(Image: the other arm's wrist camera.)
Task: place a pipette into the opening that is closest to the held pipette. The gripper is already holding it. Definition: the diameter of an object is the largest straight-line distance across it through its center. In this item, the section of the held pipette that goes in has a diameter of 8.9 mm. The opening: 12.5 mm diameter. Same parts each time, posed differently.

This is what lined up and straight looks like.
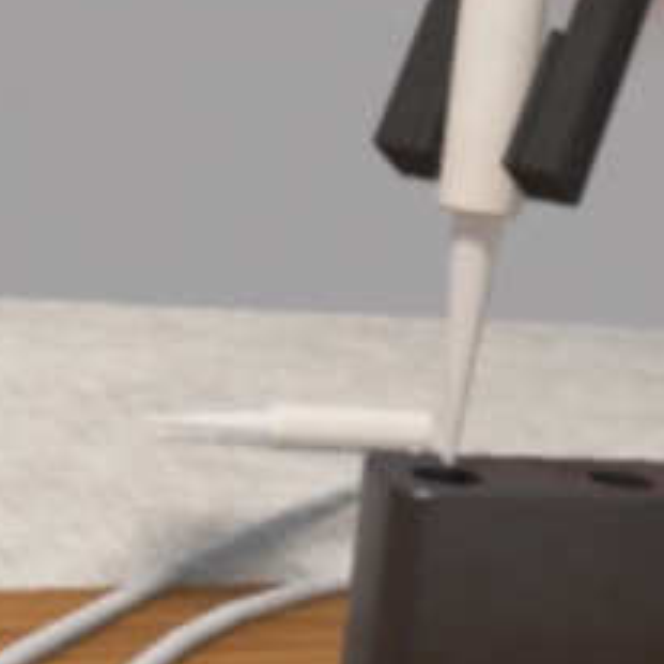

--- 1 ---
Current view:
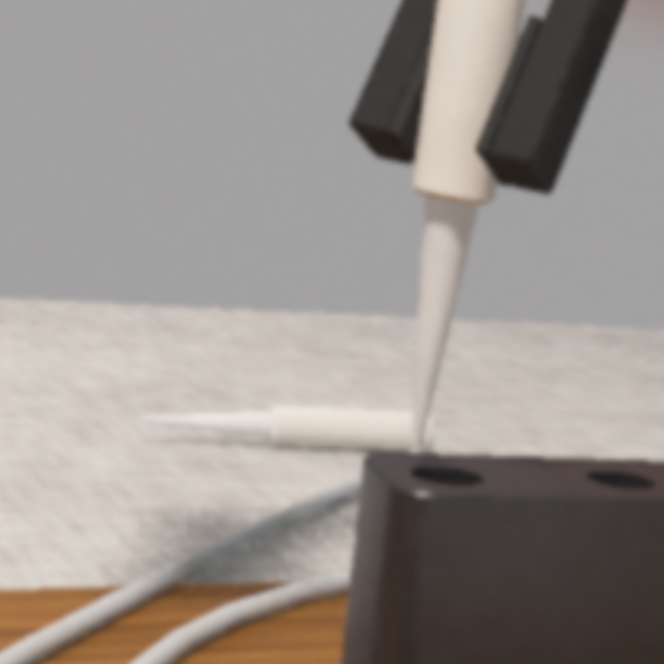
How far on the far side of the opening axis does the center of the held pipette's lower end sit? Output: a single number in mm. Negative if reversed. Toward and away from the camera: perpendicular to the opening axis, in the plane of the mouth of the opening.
3.3

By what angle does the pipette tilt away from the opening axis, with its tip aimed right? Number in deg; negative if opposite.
-2
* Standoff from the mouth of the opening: 4.1 mm

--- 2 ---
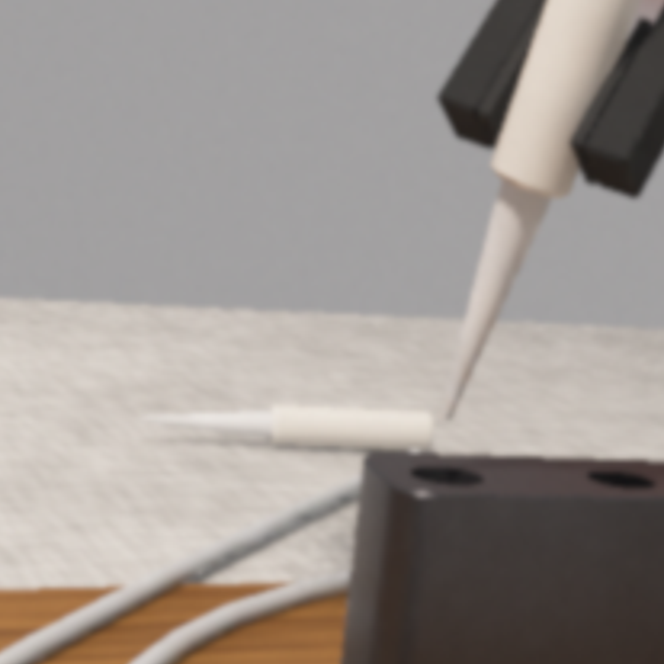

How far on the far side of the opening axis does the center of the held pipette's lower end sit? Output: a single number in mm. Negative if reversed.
1.6

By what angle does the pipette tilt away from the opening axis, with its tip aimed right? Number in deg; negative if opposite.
-12
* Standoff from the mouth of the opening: 9.7 mm

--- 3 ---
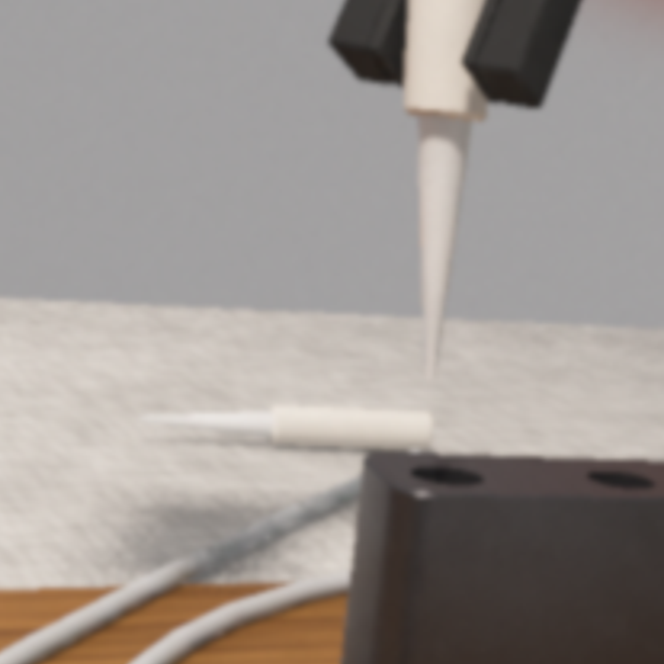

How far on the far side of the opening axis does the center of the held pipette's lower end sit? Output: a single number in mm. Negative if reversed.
-2.1

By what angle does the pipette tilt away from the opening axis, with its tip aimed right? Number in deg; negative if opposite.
3
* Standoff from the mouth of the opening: 17.0 mm

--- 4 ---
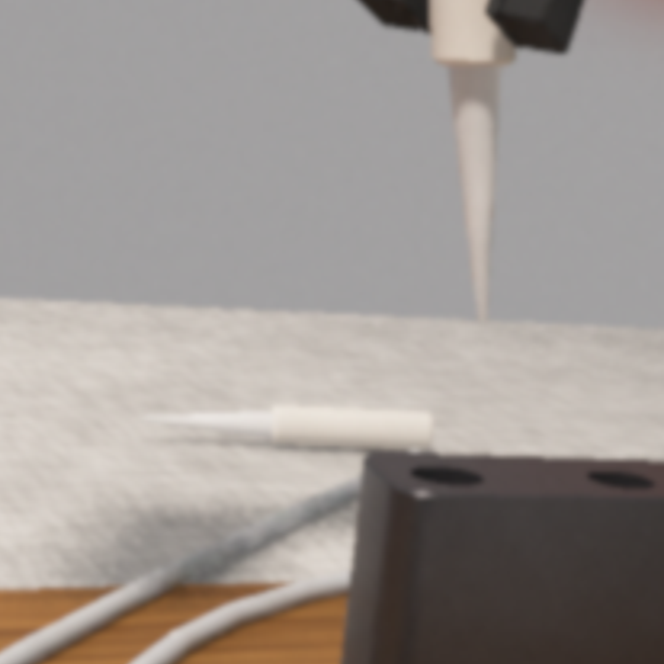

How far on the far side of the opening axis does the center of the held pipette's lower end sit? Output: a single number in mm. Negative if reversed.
5.1

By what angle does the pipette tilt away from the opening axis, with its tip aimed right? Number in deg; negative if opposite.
9
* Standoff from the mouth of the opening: 26.7 mm

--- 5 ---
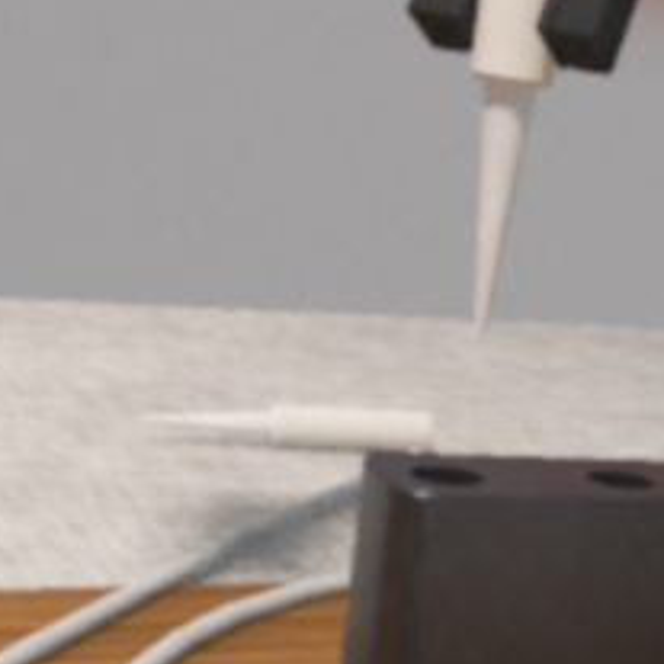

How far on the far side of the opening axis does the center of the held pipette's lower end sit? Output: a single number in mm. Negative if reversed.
4.9

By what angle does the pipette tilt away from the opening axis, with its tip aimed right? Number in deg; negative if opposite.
0
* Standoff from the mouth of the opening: 24.1 mm

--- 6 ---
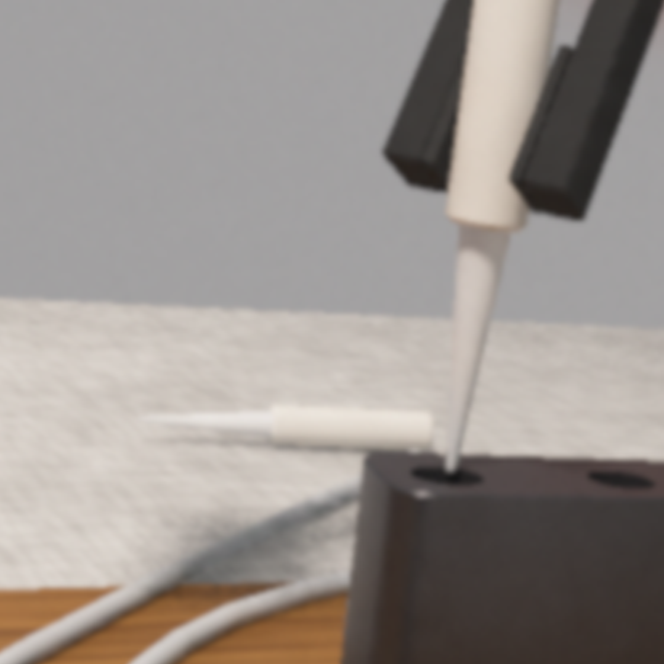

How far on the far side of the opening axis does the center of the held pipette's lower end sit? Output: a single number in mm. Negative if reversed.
4.5

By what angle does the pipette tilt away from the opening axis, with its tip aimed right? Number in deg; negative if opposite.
-1
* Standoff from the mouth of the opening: 0.2 mm

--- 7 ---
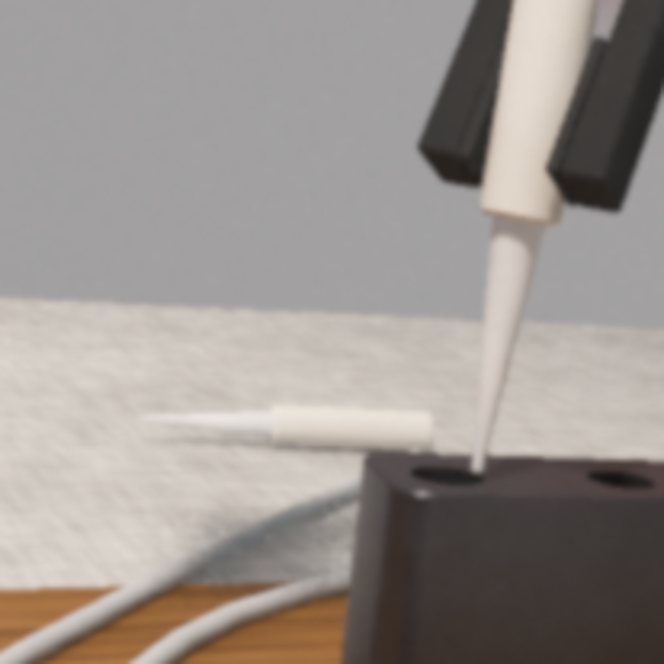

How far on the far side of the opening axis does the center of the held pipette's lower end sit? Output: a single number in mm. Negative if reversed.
-2.5

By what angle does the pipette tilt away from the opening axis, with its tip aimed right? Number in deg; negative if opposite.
-2
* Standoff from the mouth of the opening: 2.2 mm
